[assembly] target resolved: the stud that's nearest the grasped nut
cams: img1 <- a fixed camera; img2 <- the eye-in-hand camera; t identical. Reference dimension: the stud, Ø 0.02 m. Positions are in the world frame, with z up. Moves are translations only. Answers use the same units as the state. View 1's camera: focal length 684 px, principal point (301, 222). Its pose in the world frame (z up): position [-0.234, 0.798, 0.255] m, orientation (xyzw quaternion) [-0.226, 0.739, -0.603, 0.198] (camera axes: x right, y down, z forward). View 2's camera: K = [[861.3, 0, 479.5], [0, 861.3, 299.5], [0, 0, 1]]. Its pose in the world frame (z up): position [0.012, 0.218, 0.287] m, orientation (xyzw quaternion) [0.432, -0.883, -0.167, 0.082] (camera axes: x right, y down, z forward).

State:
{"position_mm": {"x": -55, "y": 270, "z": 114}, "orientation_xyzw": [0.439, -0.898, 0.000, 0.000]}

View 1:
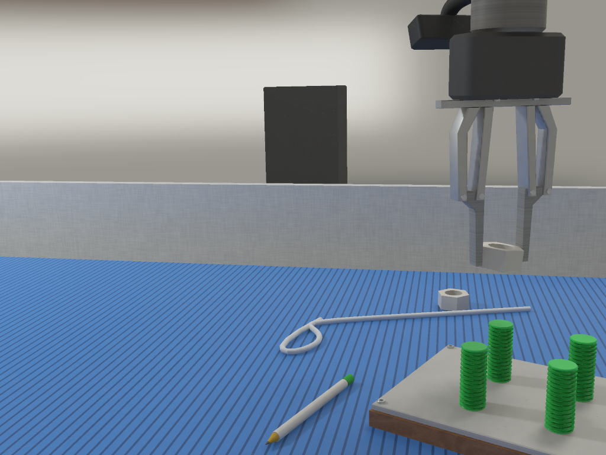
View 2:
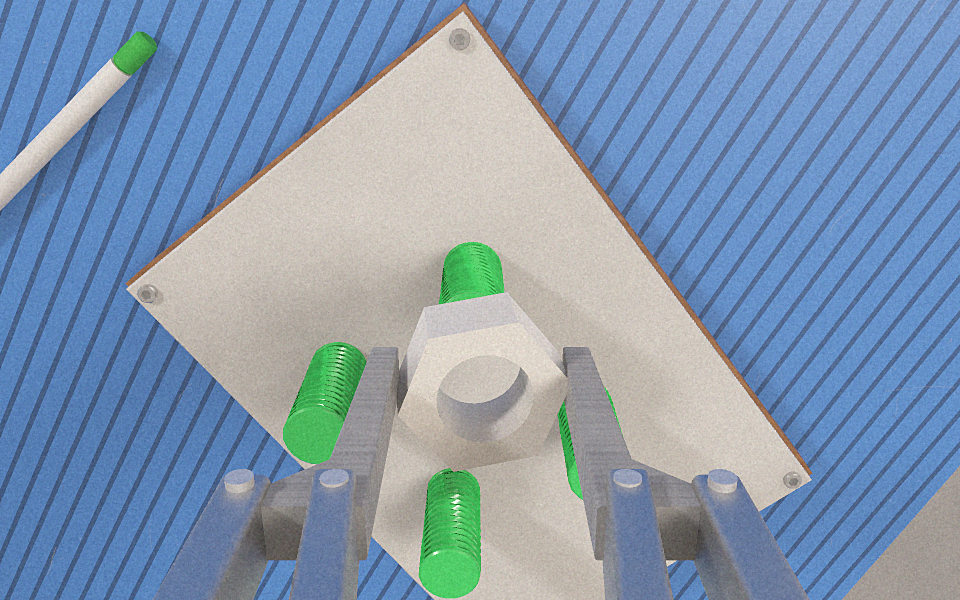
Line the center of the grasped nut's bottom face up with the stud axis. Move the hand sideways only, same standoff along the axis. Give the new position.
{"x": -62, "y": 277, "z": 114}
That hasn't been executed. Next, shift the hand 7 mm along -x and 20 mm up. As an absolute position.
{"x": -62, "y": 270, "z": 134}
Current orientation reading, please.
[0.439, -0.898, 0.000, 0.000]
